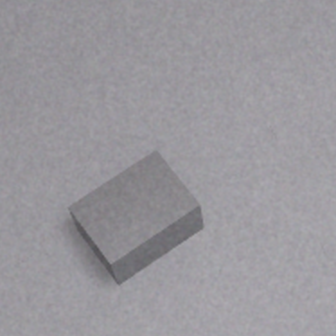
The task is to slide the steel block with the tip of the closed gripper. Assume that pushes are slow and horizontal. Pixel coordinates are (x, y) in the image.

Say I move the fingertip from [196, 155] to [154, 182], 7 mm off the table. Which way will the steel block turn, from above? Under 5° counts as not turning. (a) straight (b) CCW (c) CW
b
